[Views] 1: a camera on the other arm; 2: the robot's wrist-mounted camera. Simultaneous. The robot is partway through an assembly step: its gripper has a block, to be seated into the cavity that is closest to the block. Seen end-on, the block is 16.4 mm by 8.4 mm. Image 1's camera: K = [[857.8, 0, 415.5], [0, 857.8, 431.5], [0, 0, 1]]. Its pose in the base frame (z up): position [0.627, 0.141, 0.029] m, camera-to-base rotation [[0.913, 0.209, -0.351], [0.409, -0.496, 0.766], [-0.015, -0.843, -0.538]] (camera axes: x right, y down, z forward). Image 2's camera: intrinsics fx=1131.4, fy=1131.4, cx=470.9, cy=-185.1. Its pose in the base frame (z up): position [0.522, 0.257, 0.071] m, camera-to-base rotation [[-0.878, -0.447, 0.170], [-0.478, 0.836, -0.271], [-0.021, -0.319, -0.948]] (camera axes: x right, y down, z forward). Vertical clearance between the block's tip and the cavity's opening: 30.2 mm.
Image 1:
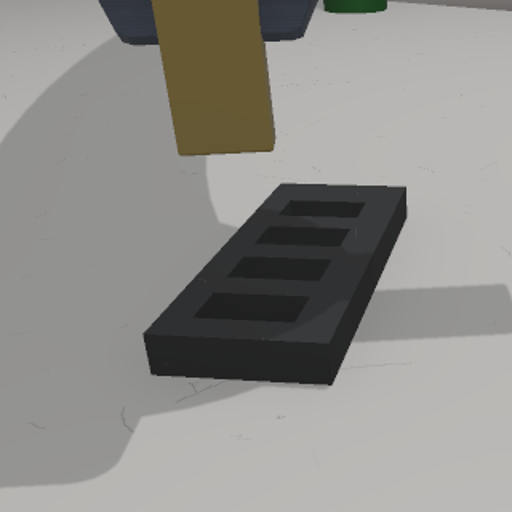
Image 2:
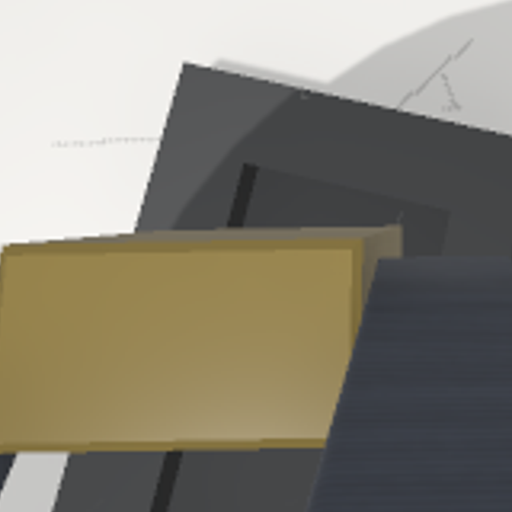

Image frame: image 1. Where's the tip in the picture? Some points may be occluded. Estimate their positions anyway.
(228, 148)
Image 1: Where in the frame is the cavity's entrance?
(252, 306)
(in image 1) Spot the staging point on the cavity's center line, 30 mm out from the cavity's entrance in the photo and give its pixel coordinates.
(232, 150)
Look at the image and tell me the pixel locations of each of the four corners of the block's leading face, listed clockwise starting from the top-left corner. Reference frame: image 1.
(187, 145), (273, 140), (271, 151), (181, 156)
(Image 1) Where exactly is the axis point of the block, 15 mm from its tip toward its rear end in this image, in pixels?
(215, 57)
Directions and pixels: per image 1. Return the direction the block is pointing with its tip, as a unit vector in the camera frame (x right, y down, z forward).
[0.03, 0.84, 0.54]
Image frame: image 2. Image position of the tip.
(278, 295)
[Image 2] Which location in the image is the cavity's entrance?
(330, 254)
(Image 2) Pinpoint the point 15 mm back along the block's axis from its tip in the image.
(232, 317)
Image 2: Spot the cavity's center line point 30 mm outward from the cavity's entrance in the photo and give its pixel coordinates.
(268, 275)
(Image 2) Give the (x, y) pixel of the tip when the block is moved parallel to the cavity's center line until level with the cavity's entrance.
(338, 268)
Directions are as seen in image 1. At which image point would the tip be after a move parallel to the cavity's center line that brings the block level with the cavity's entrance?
(248, 304)
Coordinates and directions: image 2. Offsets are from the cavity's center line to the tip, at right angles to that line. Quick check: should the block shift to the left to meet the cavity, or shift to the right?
It should shift to the left.
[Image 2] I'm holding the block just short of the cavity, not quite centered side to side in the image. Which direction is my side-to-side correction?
Leftward.
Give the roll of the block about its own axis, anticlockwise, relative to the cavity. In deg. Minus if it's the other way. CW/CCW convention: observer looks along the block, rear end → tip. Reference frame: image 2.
+13
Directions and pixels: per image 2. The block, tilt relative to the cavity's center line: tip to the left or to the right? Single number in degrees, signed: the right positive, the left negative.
-1
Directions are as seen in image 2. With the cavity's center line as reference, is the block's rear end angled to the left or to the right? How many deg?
right, 1°
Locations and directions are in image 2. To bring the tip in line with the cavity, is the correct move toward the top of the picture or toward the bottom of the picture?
up
